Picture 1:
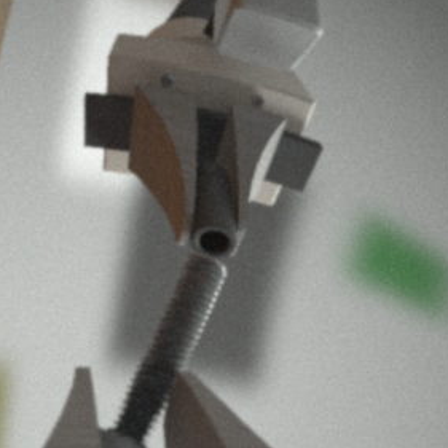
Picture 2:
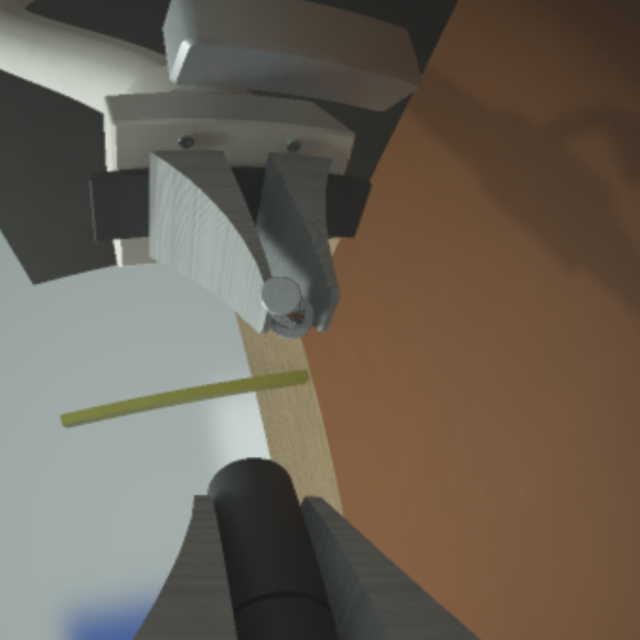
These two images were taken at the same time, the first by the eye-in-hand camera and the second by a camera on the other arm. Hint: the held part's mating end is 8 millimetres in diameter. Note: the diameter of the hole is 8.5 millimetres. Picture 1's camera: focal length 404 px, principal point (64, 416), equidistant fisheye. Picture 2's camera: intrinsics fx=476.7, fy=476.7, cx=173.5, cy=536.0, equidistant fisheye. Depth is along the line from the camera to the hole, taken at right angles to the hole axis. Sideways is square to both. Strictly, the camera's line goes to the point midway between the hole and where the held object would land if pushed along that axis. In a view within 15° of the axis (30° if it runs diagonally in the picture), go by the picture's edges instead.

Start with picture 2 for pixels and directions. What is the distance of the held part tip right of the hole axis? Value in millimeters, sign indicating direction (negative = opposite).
17.5
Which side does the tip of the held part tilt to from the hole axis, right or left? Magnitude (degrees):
Left, 6°
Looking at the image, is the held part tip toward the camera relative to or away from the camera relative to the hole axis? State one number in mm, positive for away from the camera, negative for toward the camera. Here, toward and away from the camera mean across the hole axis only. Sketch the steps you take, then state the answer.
Picture 2: tip at (280, 295), hole at (250, 492)
Picture 1: tip at (206, 264), hole at (213, 243)
Let g be the gap along the axis, d the offset away from picture 2's camera, and s the offset to the right in picture 2
s ≈ 17.5 mm
In picture 2 it looks 34.9 mm out along the axis: 0.61 g - 0.77 d + 0.16 s = 34.9
In picture 1 it looks 4.0 mm out along the axis: 0.68 g + 0.53 d - 0.5 s = 4.0
Solving: g = 31.7 mm, d = -16.6 mm
Answer: -16.6
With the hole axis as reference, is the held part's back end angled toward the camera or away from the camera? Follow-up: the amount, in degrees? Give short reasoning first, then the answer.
Tip at (280, 295)
30 mm back along its center line: (288, 312)
If it were straight, that would be at (255, 267)
The difference has a component of 50.3 px away from the camera
At about 3.86 px/mm, that's 50.3 / 3.86 = 13.0 mm
Its back end leans asin(13.0 / 30) = 26° that way, so its tip points toward the camera
Answer: Away, 26°
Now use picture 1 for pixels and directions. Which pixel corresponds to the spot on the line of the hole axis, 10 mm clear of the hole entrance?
(214, 269)
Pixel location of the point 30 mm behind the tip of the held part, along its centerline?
(138, 414)
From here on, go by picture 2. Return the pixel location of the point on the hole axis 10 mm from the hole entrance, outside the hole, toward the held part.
(242, 456)
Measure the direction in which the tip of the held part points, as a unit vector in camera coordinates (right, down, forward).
[-0.28, 0.34, -0.90]
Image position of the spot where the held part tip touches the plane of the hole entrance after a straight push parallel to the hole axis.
(328, 353)
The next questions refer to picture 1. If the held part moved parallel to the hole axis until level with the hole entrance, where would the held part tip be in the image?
(202, 170)
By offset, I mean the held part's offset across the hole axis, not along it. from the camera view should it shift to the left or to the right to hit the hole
to the right
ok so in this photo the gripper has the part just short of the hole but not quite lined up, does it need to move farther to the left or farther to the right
farther to the right
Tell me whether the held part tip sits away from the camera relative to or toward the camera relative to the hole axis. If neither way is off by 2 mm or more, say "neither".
Toward
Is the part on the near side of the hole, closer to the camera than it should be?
Yes
